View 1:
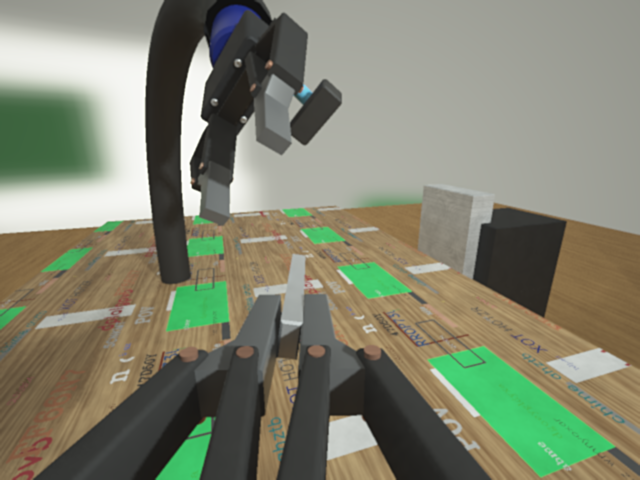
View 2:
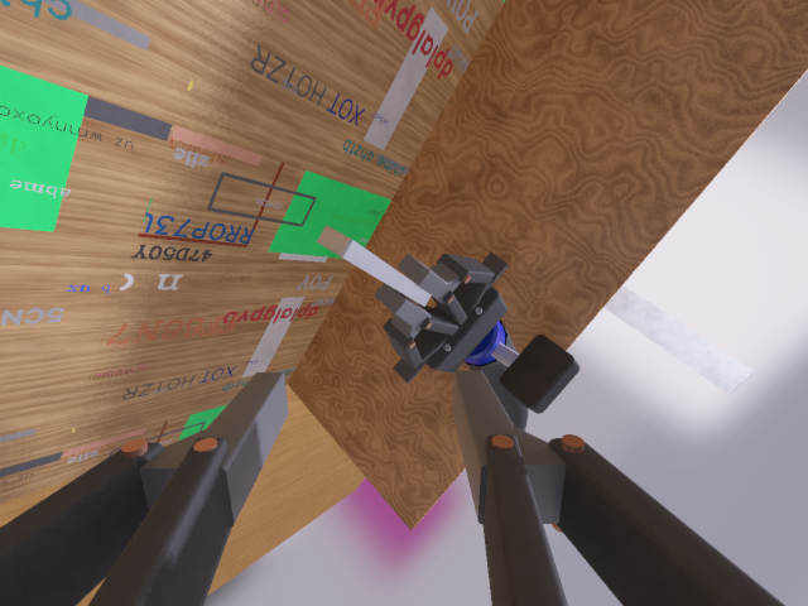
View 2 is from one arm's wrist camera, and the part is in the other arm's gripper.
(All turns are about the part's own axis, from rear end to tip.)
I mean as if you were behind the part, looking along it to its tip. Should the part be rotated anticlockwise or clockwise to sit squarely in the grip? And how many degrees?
9° anticlockwise

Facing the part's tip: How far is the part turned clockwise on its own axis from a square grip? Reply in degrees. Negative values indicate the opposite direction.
-9

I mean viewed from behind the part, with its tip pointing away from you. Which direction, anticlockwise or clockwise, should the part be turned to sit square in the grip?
anticlockwise
